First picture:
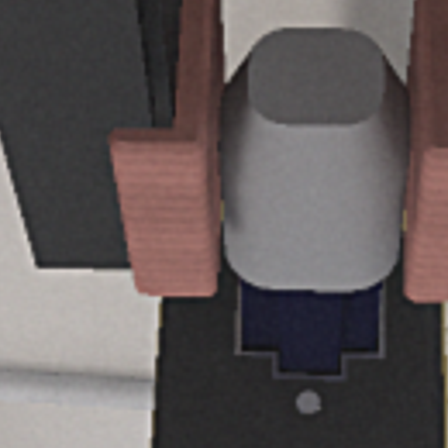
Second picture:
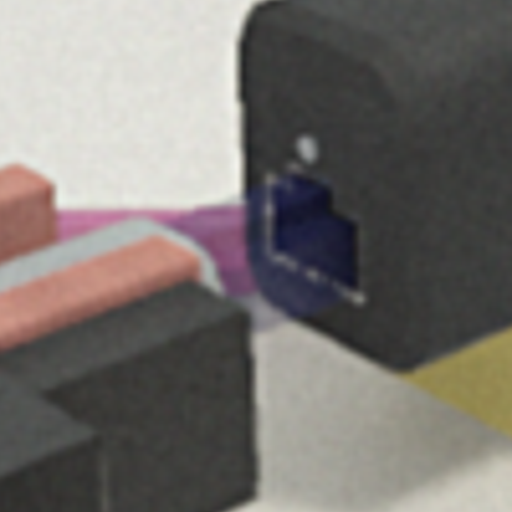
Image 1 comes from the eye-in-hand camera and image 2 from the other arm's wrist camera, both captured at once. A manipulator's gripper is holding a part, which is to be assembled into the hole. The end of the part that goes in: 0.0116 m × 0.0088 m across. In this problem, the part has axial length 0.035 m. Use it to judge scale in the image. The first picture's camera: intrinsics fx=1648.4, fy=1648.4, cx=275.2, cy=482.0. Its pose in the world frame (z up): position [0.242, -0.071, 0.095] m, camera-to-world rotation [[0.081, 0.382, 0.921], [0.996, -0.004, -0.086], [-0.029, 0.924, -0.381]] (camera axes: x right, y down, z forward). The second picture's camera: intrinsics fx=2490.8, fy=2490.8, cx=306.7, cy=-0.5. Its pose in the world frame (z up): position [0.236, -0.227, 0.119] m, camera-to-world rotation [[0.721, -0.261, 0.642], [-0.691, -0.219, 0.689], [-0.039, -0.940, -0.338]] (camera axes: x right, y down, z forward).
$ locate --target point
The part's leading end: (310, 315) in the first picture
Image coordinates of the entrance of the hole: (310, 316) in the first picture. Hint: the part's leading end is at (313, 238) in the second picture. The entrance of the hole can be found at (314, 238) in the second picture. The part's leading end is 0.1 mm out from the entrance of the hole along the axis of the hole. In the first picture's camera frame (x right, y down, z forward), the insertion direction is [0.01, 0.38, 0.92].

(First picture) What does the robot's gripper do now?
It's lined up and straight, so guide it straight in.
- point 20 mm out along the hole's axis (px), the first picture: (313, 194)
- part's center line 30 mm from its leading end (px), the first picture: (315, 118)
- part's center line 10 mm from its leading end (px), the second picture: (223, 273)
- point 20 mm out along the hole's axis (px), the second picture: (129, 310)
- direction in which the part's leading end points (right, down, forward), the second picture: [0.77, -0.24, 0.59]
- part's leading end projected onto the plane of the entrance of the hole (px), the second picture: (314, 238)
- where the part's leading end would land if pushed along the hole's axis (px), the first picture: (310, 316)
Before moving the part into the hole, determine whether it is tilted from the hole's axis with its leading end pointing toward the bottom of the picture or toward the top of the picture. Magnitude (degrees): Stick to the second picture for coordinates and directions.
0°
